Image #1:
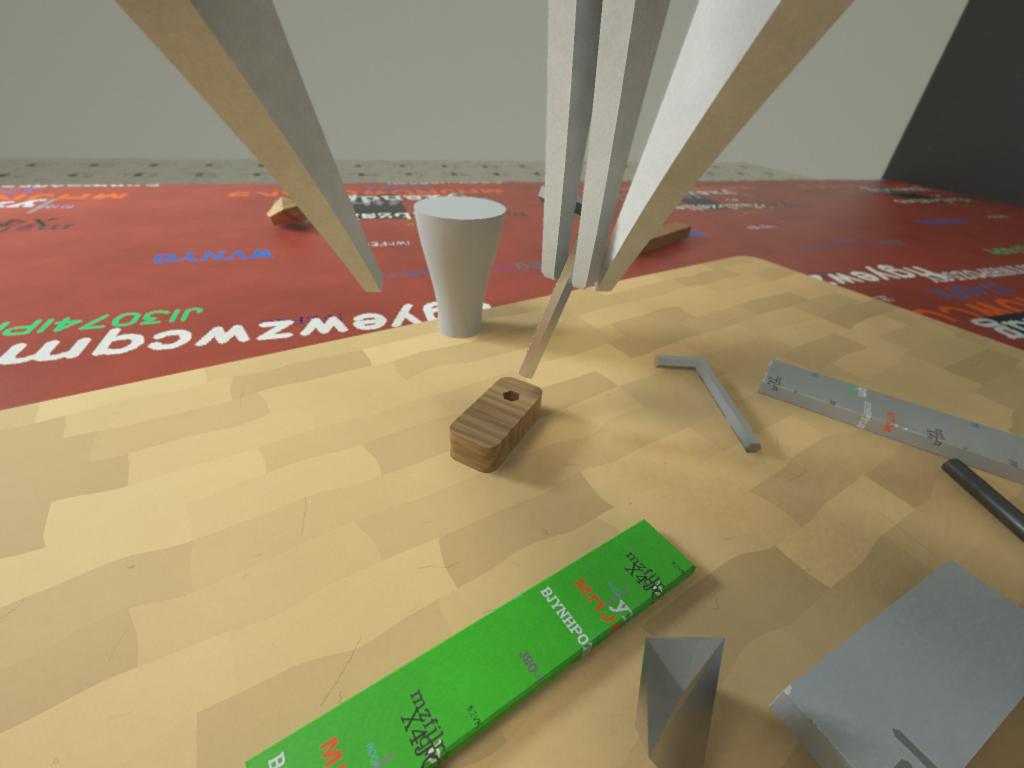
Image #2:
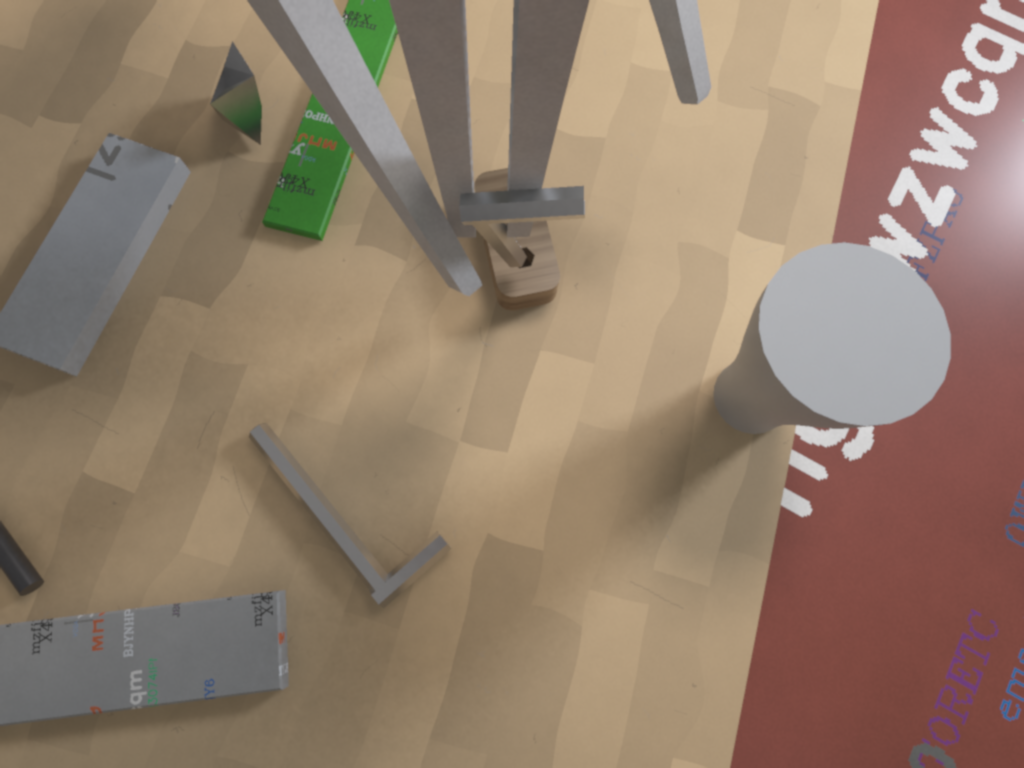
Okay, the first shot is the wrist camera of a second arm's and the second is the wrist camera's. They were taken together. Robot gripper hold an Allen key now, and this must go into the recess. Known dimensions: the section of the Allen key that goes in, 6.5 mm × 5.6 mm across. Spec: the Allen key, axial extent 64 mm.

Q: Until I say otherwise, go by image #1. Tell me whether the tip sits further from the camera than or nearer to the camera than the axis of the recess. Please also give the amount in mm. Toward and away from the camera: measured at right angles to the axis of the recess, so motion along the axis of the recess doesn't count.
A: 1.8 mm further
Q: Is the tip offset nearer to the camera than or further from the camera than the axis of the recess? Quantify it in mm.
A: 1.8 mm further
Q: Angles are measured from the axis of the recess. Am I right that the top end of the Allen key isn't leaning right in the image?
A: No
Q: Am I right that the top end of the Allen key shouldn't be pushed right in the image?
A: Yes
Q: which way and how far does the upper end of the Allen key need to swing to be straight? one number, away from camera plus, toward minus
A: -7°
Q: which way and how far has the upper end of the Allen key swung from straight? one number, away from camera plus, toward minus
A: +7°
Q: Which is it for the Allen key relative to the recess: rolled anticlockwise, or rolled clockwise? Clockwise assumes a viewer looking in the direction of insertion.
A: clockwise
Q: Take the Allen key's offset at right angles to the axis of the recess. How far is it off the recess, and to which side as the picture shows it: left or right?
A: 4.5 mm to the right
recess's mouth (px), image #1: (511, 395)
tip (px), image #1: (525, 374)
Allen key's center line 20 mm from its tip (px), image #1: (545, 328)
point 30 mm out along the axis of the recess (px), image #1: (517, 326)
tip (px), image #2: (515, 257)
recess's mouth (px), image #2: (523, 257)
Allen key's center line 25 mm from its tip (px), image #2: (503, 241)
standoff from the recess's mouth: 9.2 mm
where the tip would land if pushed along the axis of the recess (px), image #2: (514, 270)
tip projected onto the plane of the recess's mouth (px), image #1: (523, 394)
